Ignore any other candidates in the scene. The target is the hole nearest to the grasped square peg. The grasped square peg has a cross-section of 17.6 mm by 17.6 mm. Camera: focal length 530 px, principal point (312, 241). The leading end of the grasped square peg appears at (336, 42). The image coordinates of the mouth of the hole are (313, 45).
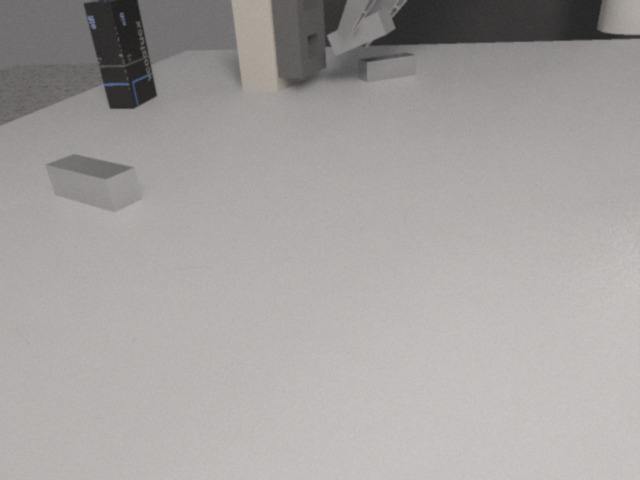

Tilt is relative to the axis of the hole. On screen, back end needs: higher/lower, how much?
Lower, 20°
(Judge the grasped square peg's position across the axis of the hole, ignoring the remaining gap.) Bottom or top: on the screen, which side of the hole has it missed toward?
top
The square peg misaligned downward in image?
No
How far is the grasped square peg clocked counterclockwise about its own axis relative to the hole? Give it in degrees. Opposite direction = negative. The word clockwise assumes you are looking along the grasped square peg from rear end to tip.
6
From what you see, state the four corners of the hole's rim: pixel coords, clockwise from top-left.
(307, 36), (317, 32), (318, 55), (308, 59)
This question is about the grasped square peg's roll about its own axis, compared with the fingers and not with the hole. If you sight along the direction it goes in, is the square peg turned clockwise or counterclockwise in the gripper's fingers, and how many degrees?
Counterclockwise, 28 degrees
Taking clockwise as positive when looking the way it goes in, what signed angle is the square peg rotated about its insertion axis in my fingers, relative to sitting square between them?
-28°
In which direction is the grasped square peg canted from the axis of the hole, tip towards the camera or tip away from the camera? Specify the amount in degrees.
10 degrees away
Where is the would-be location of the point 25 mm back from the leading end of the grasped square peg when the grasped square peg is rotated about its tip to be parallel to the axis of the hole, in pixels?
(364, 43)
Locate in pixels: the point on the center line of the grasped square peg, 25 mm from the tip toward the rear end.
(360, 32)
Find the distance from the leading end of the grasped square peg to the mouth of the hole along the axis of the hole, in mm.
22.7
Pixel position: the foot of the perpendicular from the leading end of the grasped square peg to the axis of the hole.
(337, 46)
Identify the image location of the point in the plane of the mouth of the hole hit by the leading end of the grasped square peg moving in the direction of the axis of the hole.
(312, 42)
